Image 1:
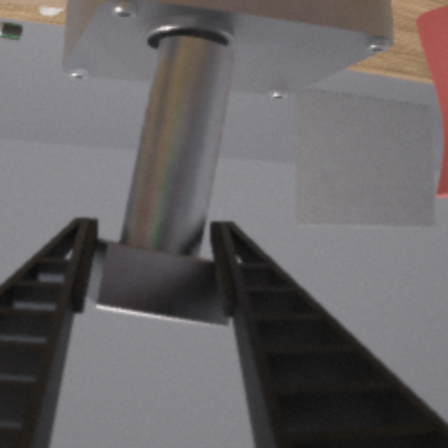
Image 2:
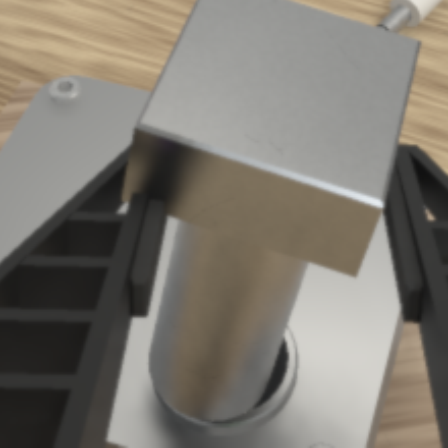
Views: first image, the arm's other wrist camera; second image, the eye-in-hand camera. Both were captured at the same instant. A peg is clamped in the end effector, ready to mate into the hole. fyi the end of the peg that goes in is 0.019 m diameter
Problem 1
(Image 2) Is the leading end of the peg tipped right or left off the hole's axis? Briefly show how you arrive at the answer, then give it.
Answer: Leading end at [209, 363]
50 mm back along its center line: [269, 149]
If it were straight, that would be at [204, 150]
The difference has a component of 65.4 px right
At about 7.83 px/mm, that's 65.4 / 7.83 = 8.4 mm
Its tail end leans asin(8.4 / 50) = 10° that way, so its leading end points left
Answer: Left
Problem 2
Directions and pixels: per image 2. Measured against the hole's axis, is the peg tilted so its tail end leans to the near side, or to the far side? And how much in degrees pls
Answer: Far side, 1 degree
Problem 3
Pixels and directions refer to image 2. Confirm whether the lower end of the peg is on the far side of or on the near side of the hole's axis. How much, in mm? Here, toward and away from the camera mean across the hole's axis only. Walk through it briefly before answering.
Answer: Image 2: leading end at [209, 363], hole at [224, 356]
Image 1: leading end at [197, 49], hole at [187, 42]
Let g be the gap along the axis, d the offset away from image 2's camera, and s the offset to the right in image 2
s ≈ -2.4 mm
In image 2 it looks -0.9 mm out along the axis: 0.52 g + 0.86 d + 0.01 s = -0.9
In image 1 it looks 1.7 mm out along the axis: 0.95 g + 0.31 d = 1.7
Solving: g = 2.6 mm, d = -2.6 mm
Answer: Near side, 2.6 mm
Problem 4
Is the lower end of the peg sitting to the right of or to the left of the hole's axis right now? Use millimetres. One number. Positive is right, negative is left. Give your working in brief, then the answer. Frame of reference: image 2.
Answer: Leading end at [209, 363], hole at [224, 356]
Gap along the axis ≈ 2.7 mm
Pushed straight in, it lands at [209, 372]
Its miss has a component of 15.4 px left
Scale that way ≈ 6.38 px/mm
Offset = 15.4 / 6.38 = 2.4 mm
Answer: -2.4
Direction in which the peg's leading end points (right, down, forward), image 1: [0.19, -0.96, 0.18]
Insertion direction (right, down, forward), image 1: [0.02, -0.98, 0.20]
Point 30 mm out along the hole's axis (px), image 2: [223, 240]
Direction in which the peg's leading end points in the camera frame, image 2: [-0.20, 0.76, 0.62]
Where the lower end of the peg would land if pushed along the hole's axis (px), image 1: [197, 39]
